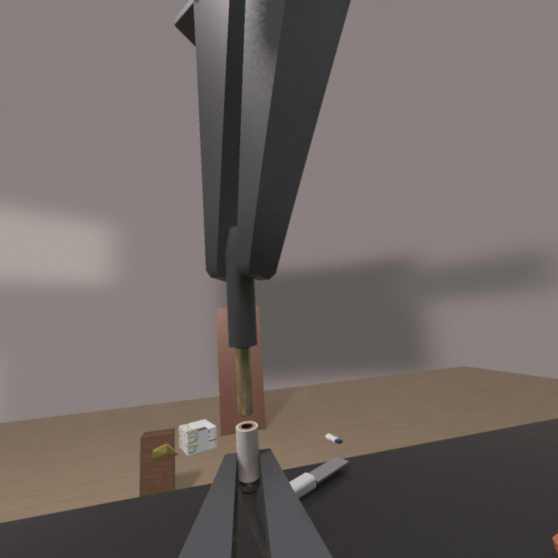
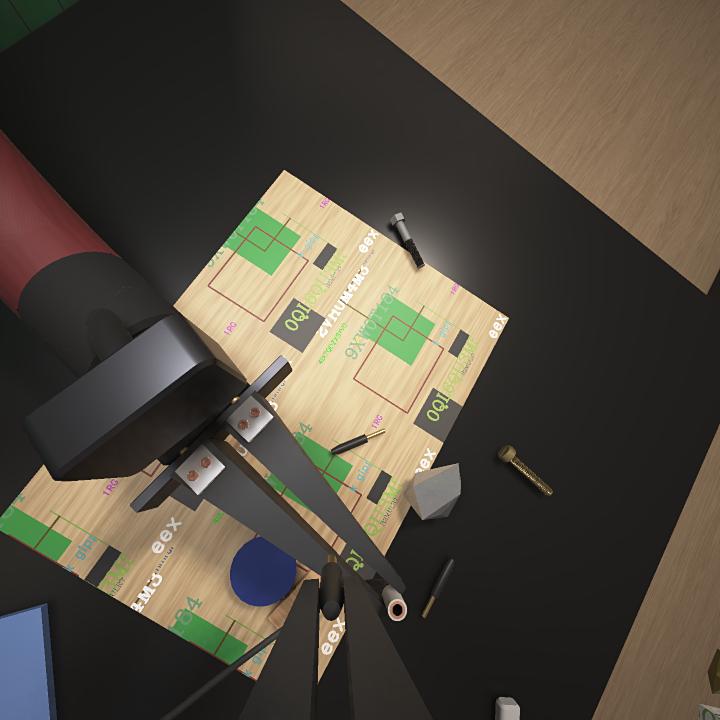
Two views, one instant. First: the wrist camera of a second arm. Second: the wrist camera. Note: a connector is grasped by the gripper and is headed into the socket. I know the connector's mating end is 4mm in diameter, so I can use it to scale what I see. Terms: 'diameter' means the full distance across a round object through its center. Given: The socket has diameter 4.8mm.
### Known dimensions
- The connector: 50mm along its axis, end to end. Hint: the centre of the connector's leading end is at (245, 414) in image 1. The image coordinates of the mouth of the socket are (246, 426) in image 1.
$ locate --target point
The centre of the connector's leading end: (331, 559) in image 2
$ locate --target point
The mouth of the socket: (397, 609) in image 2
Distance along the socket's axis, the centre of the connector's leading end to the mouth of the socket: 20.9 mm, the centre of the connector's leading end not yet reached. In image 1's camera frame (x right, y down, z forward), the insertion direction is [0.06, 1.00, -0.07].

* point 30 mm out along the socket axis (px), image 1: (243, 350)
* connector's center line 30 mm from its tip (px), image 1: (241, 300)
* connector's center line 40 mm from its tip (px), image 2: (331, 597)
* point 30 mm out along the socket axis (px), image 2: (411, 643)
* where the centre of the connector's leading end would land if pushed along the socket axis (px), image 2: (331, 546)
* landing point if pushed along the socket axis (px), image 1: (249, 497)

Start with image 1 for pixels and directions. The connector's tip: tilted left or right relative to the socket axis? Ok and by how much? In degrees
0 degrees

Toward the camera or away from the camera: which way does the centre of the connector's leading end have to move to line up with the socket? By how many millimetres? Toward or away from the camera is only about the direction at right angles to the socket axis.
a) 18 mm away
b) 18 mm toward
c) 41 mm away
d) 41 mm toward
c

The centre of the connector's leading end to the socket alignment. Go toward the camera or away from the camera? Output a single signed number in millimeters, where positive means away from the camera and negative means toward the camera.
41
